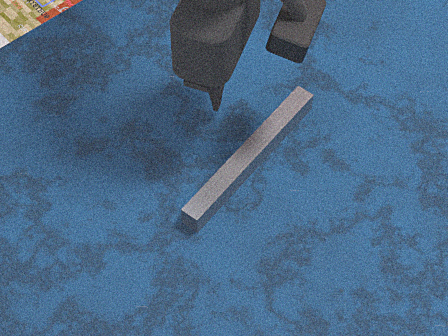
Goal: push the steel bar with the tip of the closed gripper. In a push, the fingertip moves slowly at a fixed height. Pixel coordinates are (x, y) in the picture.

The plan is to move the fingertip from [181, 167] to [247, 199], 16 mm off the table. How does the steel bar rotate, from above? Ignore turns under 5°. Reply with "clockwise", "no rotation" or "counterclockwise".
counterclockwise
